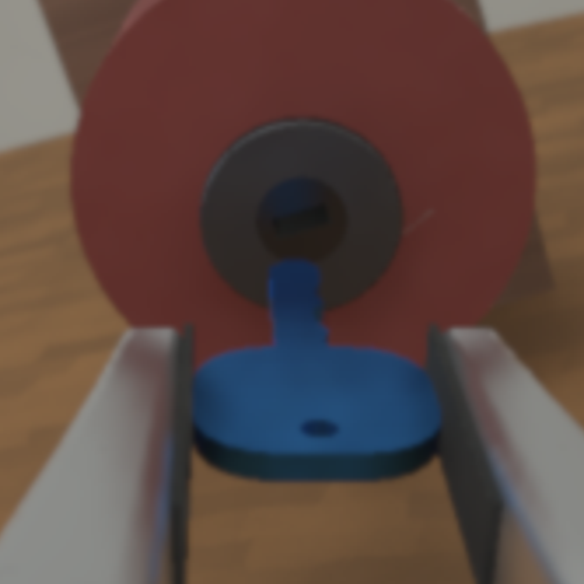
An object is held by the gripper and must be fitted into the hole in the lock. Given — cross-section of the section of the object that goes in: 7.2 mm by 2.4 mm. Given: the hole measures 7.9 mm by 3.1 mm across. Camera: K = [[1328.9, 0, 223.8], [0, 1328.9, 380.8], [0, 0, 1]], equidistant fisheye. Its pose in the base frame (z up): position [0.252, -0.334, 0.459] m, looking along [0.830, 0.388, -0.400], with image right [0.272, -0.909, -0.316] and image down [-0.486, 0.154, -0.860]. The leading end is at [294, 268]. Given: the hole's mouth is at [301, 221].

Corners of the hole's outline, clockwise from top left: [272, 219], [325, 203], [331, 223], [278, 238]
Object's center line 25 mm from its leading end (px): [304, 341]
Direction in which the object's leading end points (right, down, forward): [0.00, -0.42, 0.91]
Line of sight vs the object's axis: 20 deg
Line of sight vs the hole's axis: 19 deg
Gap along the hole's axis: 11.0 mm
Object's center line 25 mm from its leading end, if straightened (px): [299, 342]
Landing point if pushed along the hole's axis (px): [292, 241]
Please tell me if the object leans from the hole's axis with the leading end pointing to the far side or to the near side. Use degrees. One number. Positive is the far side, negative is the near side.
0
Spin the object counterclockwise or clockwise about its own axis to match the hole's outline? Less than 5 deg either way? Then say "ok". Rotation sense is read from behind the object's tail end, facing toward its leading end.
Counterclockwise
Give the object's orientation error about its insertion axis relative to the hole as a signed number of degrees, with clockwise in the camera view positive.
18°
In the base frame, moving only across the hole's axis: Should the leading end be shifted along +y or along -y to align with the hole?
-y
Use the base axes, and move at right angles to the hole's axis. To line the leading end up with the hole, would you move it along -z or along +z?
+z
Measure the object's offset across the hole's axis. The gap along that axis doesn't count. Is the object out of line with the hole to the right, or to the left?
left
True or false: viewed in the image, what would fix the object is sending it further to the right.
True
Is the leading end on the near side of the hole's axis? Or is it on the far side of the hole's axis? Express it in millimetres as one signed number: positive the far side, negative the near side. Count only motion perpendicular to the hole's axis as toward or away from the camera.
2.9
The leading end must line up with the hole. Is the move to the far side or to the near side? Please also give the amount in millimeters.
2.9 mm to the near side
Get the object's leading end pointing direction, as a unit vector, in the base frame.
[0.96, 0.29, 0.00]
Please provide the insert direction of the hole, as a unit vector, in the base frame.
[0.96, 0.26, 0.00]
